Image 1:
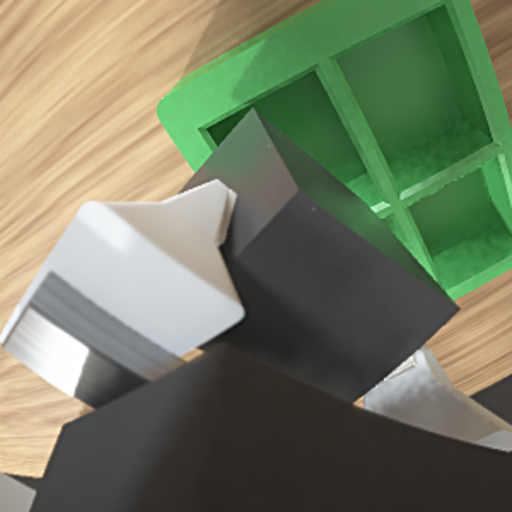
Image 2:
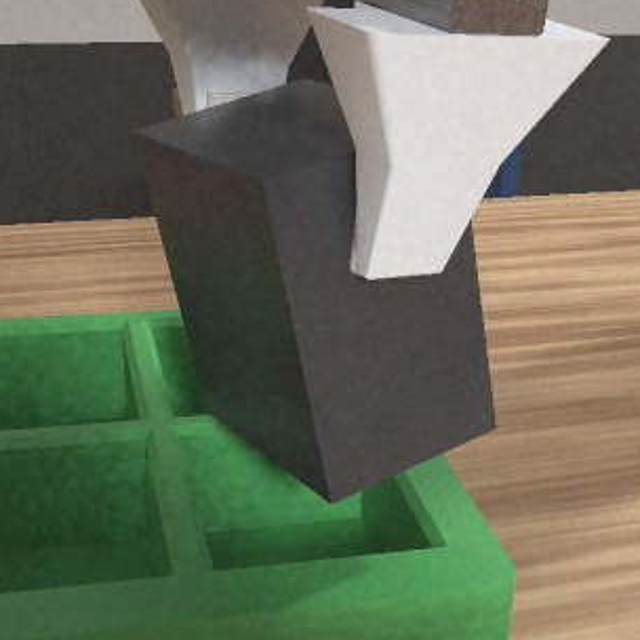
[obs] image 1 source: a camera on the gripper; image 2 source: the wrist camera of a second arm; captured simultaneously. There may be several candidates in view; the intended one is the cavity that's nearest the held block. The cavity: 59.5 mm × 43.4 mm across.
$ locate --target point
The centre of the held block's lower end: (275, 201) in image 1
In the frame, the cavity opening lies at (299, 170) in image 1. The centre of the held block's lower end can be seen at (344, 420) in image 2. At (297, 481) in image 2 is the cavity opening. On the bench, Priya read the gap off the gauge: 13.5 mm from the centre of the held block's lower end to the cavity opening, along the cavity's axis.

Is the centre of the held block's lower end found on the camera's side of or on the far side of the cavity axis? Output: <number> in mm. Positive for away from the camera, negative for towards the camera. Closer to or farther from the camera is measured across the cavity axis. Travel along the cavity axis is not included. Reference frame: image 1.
4.3
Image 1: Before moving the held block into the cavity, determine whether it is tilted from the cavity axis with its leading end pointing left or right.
left
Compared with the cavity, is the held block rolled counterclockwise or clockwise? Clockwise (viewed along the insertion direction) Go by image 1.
counterclockwise
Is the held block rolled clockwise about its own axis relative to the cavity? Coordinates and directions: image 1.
no
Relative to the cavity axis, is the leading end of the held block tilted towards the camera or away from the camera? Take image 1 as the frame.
away
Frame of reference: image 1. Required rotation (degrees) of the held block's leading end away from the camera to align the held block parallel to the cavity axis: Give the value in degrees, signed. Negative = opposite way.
-4
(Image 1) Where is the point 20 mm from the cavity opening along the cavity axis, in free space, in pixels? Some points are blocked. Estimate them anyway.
(303, 198)
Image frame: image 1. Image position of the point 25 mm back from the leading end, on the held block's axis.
(291, 240)
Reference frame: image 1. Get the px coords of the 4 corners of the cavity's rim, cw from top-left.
(204, 130), (315, 71), (384, 204), (287, 250)
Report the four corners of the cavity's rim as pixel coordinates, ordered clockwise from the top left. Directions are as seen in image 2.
(178, 428), (363, 414), (435, 542), (214, 565)
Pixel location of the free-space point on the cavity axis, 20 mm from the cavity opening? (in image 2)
(297, 395)
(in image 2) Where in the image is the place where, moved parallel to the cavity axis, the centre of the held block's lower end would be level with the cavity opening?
(343, 477)
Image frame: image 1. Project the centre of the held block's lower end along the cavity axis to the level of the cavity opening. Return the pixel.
(275, 182)
